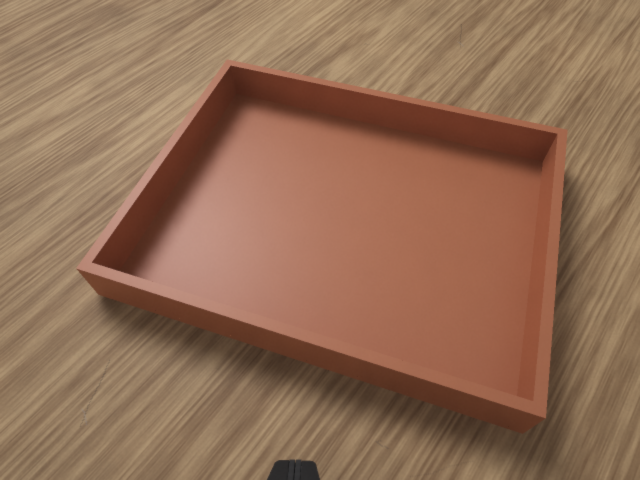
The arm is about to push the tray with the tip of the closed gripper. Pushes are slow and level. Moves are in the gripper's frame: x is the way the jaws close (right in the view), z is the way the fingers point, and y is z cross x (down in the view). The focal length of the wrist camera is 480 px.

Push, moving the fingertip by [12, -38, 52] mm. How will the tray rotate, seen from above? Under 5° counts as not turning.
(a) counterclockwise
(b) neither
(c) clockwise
b
